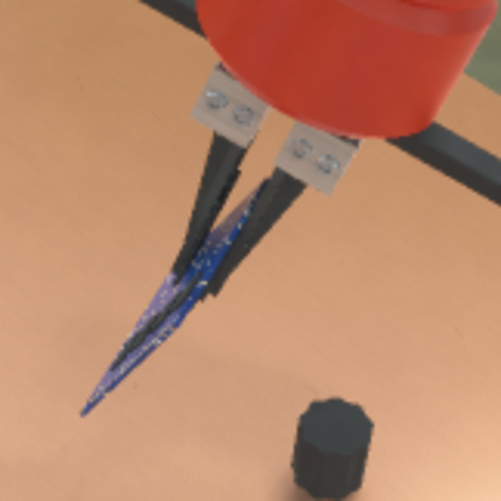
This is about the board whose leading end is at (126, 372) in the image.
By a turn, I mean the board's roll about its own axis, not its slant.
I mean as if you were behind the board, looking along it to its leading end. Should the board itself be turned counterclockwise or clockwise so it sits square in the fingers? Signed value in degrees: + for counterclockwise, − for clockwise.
-11.1
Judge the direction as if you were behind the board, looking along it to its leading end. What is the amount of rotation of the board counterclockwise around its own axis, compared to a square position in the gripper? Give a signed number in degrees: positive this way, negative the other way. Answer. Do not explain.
11.1
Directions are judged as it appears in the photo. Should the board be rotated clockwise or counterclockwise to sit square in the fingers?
counterclockwise
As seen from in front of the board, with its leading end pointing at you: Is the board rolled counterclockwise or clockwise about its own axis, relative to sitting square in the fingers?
clockwise
